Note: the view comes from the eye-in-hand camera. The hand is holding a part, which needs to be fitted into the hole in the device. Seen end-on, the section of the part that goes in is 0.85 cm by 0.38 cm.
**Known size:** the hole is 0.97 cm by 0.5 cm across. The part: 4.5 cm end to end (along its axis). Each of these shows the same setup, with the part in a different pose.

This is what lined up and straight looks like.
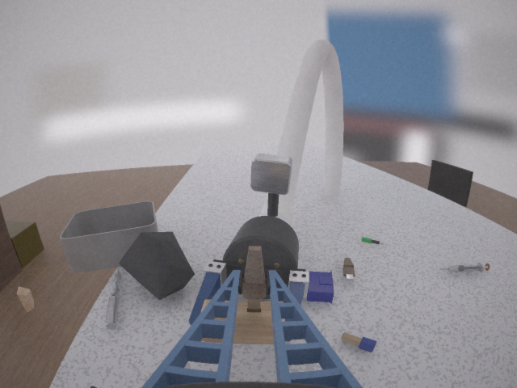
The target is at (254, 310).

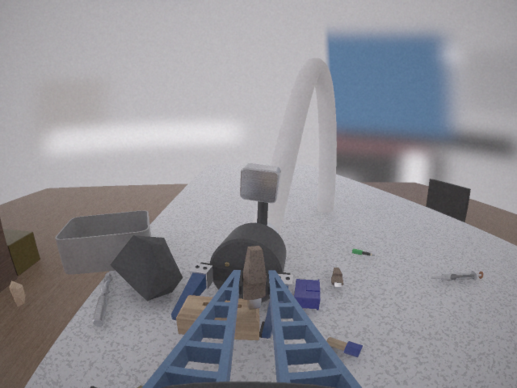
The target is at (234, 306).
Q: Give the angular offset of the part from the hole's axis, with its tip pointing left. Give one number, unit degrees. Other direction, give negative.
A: -1
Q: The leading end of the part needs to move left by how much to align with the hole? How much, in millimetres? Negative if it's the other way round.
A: 13.6
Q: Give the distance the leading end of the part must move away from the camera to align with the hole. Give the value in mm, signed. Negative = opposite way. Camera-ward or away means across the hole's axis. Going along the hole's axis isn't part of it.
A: 3.2
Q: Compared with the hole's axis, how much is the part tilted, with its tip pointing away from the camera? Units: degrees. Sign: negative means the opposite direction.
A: 5
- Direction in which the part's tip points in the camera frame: [-0.02, 0.98, 0.17]
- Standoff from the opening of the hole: 1.0 mm

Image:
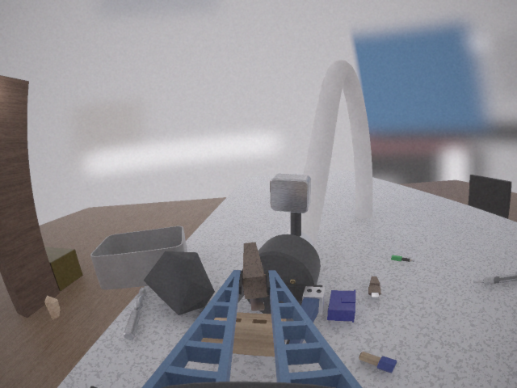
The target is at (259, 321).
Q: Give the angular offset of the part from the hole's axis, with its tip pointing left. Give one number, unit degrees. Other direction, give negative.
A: -5
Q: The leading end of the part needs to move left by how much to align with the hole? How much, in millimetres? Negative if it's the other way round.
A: -0.6
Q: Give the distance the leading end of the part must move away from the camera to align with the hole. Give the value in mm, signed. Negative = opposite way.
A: 2.3
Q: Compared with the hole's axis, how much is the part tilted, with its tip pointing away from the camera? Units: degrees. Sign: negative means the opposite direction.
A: -12
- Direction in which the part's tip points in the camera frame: [0.12, 0.98, -0.16]
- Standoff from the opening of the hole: 10.7 mm

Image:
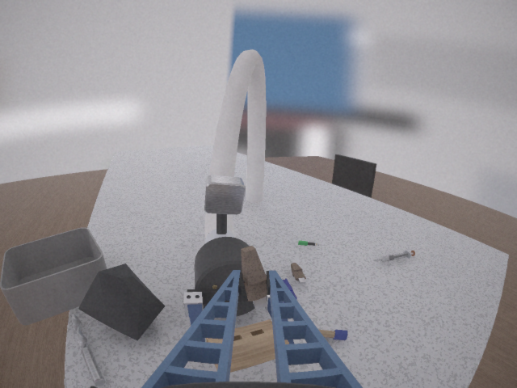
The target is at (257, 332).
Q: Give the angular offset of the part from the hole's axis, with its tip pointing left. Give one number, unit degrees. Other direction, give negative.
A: -11
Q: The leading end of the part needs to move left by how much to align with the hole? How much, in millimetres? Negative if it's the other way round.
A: 2.2
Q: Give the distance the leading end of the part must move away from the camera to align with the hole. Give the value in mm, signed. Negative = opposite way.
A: 3.8
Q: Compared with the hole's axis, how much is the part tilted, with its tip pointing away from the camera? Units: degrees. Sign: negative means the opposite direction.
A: 1
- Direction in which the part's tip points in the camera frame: [0.18, 0.97, 0.18]
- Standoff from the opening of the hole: 28.2 mm

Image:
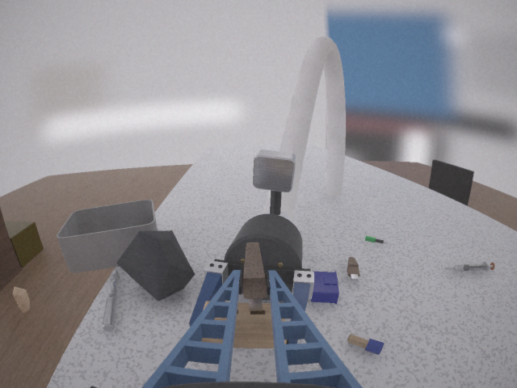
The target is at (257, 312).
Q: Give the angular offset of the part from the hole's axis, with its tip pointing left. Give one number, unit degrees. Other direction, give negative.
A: -4
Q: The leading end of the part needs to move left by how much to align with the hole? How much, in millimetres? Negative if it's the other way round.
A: -1.3
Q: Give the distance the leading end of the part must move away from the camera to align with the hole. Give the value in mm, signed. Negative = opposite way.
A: -1.3
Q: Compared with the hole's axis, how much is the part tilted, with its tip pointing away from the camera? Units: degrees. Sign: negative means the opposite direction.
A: -17
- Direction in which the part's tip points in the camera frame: [0.05, 0.99, -0.12]
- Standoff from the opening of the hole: 0.8 mm

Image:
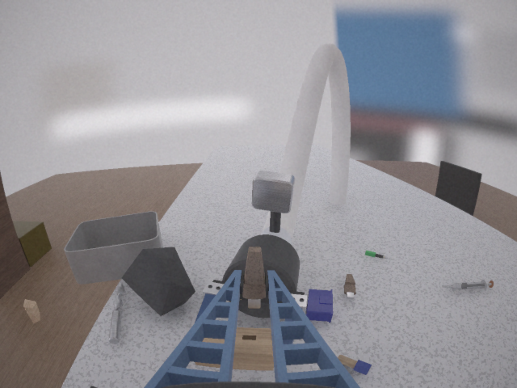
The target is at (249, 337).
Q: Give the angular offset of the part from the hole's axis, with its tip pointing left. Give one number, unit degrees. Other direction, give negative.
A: 0
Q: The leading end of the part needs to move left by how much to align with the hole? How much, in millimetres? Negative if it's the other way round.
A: 3.2
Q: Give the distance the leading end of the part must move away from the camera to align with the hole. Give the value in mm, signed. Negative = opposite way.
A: -8.2
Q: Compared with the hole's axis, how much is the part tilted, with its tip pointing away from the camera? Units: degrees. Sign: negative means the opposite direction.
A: 2
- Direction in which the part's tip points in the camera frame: [-0.02, 0.97, 0.23]
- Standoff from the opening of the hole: 22.7 mm

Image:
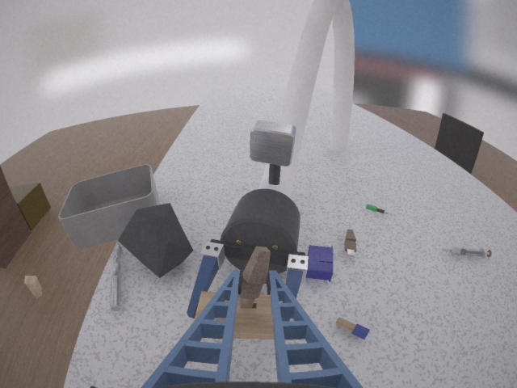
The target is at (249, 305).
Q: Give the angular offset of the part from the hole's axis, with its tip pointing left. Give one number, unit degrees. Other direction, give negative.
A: 15
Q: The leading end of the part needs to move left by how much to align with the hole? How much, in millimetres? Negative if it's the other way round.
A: -3.0
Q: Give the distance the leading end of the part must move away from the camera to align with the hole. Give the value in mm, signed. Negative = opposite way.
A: 2.8
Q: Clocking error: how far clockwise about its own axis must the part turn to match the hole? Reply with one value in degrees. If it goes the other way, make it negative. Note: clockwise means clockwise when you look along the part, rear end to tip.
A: 21
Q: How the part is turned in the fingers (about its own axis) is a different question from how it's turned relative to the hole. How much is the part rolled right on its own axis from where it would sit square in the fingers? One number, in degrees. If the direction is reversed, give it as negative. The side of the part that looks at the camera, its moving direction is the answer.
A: 22
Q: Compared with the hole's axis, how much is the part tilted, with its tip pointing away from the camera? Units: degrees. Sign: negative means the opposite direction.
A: -15
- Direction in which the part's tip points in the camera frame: [-0.26, 0.95, 0.15]
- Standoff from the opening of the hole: 2.1 mm

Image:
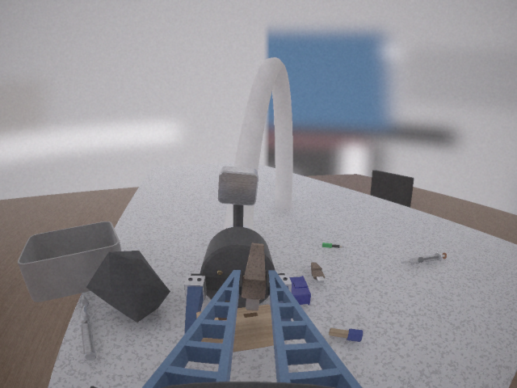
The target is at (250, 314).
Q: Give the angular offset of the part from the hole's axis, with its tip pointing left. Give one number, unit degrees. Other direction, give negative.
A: 5
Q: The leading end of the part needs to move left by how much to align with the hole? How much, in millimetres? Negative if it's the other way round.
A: 0.8
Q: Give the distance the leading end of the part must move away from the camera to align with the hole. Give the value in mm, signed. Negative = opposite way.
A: 2.8
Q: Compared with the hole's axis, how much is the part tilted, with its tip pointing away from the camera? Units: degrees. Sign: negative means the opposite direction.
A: -7
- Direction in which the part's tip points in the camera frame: [-0.09, 1.00, -0.03]
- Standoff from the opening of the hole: 6.3 mm
